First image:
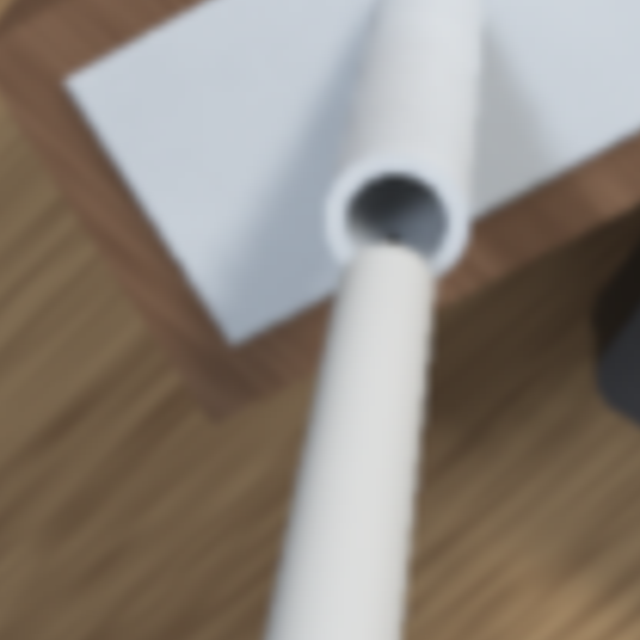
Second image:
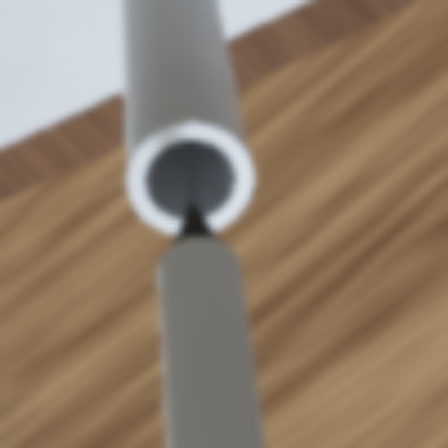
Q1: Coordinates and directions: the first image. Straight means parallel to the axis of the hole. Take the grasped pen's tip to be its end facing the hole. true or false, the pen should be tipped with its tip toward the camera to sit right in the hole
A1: true

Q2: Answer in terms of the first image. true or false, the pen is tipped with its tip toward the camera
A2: false

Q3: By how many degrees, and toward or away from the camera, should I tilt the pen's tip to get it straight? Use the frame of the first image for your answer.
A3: 2 degrees, toward the camera.
